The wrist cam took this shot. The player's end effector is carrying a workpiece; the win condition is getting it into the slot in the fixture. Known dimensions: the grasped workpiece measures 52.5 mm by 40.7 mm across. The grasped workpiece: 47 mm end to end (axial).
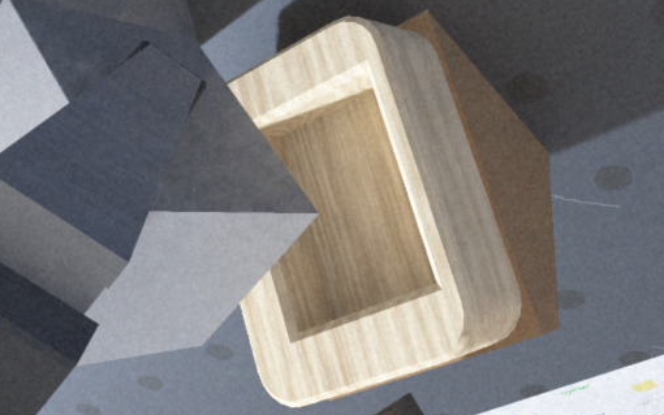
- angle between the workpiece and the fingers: 41°
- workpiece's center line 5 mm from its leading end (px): (181,186)
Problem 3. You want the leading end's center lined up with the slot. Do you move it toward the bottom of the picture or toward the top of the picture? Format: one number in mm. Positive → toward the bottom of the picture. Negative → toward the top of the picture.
4.8
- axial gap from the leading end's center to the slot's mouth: 43.5 mm
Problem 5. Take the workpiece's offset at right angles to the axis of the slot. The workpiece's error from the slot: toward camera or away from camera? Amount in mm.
Away from camera, 3.4 mm.
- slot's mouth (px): (328,203)
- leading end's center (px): (198,187)
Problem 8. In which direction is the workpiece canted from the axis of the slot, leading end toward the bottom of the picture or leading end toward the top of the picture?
down
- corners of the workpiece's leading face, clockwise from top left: (194,38), (319,213), (202,345), (98,165)
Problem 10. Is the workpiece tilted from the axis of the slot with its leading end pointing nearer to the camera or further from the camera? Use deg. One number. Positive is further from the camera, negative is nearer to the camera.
-1
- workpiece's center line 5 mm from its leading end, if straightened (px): (182,187)
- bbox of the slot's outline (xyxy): [238, 69, 432, 334]
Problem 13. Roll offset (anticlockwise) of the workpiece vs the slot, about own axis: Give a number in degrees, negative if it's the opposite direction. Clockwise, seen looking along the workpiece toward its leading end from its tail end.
23
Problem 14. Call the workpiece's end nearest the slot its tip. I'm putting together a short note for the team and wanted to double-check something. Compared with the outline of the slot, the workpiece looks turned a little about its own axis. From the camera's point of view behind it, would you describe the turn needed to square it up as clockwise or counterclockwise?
Clockwise
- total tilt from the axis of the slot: 3°
